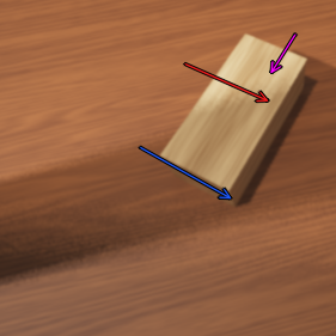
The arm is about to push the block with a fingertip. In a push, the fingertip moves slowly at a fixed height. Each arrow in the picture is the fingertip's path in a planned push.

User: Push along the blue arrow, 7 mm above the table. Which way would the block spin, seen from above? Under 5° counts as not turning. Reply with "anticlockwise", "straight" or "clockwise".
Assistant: anticlockwise
